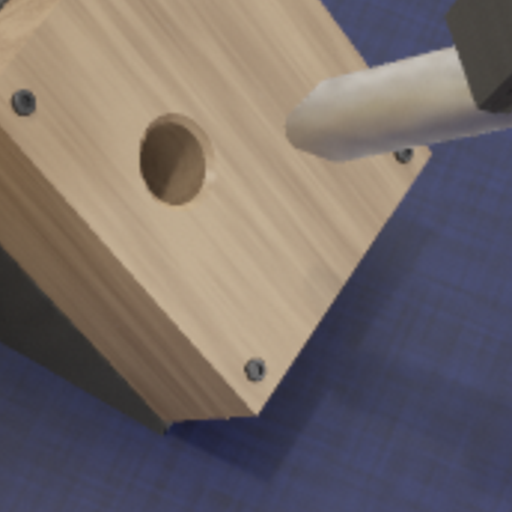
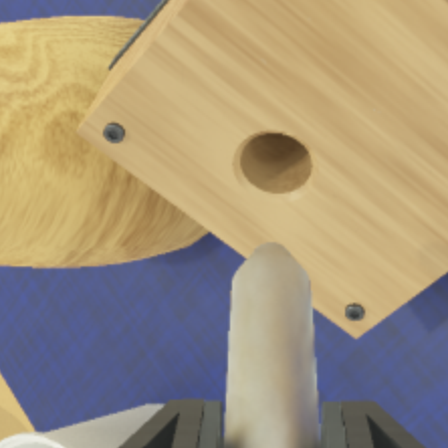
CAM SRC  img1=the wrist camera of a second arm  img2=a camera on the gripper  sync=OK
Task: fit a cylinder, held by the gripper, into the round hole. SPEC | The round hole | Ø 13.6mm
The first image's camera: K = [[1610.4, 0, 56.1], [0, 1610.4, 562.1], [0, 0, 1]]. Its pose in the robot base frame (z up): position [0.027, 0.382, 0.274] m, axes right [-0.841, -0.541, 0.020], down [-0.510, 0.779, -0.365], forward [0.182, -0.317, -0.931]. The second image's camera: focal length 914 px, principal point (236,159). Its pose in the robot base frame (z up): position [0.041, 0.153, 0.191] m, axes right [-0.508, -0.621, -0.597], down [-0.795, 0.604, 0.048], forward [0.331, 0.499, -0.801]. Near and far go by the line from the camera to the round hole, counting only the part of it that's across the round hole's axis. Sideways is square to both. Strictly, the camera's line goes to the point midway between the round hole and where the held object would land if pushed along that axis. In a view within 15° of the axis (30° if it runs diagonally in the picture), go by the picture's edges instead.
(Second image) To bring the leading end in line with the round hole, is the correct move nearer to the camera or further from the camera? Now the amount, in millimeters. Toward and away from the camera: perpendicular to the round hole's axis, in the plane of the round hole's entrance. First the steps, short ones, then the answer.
The second image: leading end at (271,256), round hole at (275,167)
The first image: leading end at (298,129), round hole at (177,162)
Let g be the gap along the axis, d the offset away from the second image's camera, and s the offset to the right in the second image
s ≈ 2.3 mm
In the second image it looks 14.2 mm out along the axis: 0.55 g + 0.83 d - 0.01 s = 14.2
In the first image it looks 18.8 mm out along the axis: 0.62 g - 0.36 d + 0.69 s = 18.8
Solving: g = 27.2 mm, d = -0.9 mm
So: further, 0.9 mm
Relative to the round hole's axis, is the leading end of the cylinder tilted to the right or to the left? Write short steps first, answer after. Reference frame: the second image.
Leading end at (271,256)
30 mm back along its center line: (271,398)
If it were straight, that would be at (245,396)
The difference has a component of 26.7 px to the right
At about 7.49 px/mm, that's 26.7 / 7.49 = 3.6 mm
Its tail end leans asin(3.6 / 30) = 7° that way, so its leading end points to the left
So: left
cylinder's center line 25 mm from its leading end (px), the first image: (432,98)
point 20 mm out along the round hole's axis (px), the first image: (255,140)
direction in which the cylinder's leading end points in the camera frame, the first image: [-0.64, -0.03, 0.77]
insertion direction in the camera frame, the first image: [-0.54, -0.03, 0.84]
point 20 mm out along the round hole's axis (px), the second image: (261,232)
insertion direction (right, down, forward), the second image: [0.15, -0.54, 0.83]
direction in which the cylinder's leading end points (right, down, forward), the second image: [0.03, -0.54, 0.84]
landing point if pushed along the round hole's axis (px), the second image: (288,165)
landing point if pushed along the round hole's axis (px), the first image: (189,160)
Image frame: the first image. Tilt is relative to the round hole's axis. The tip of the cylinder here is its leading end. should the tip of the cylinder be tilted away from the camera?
yes
